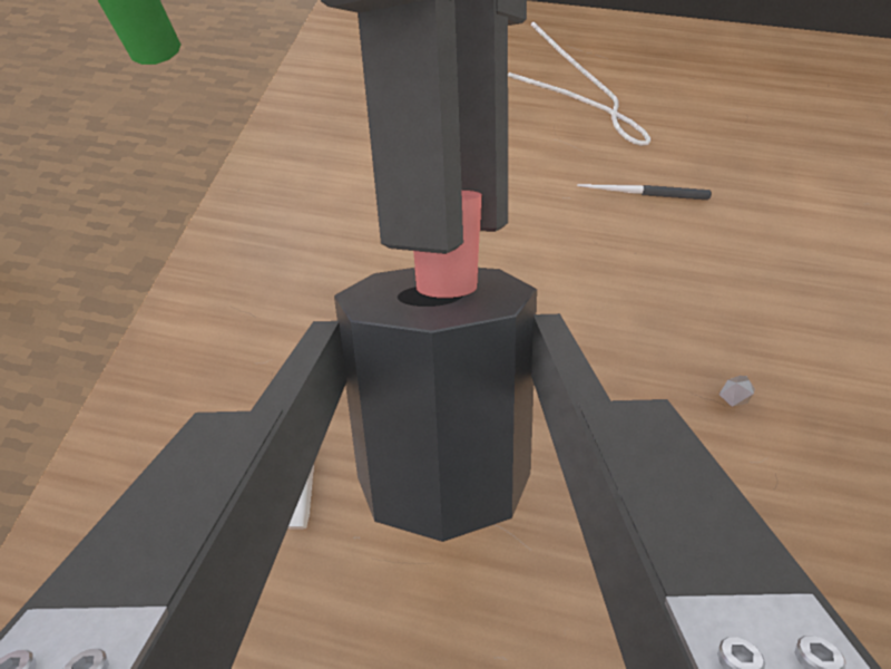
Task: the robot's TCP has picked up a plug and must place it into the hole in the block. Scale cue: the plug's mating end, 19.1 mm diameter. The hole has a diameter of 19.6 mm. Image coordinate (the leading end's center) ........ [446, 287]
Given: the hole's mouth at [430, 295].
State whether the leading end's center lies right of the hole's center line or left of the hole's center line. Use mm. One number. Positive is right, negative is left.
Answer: 5.0
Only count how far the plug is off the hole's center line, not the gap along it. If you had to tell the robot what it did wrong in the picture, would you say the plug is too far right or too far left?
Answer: I'd say it's too far right.
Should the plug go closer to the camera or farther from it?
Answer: Closer
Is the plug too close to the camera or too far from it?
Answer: Too far
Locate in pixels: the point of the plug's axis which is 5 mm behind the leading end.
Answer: [446, 270]
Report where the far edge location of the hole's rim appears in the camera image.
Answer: [430, 284]
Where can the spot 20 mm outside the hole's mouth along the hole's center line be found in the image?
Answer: [426, 227]
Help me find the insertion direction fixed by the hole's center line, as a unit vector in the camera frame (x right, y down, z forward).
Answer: [0.04, 0.92, 0.40]
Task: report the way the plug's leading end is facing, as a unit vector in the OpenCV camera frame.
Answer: [0.02, 0.91, 0.41]
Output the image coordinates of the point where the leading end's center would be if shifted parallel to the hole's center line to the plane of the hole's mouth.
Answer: [447, 292]
